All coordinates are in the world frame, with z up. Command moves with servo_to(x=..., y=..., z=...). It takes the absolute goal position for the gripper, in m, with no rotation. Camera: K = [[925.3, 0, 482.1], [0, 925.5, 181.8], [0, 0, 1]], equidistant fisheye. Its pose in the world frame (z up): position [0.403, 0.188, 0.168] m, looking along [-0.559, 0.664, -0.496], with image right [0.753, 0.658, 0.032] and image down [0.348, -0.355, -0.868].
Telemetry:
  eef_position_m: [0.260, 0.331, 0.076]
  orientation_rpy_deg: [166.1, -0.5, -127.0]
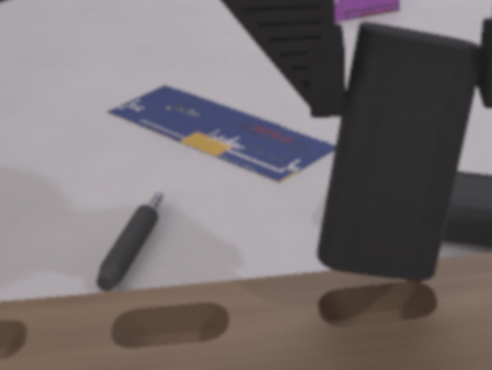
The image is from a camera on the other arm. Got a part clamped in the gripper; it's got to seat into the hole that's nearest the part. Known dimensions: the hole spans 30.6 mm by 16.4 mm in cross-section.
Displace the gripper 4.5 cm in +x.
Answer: servo_to(x=0.305, y=0.331, z=0.076)

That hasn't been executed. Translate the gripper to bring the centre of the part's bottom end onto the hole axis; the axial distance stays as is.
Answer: servo_to(x=0.260, y=0.331, z=0.076)
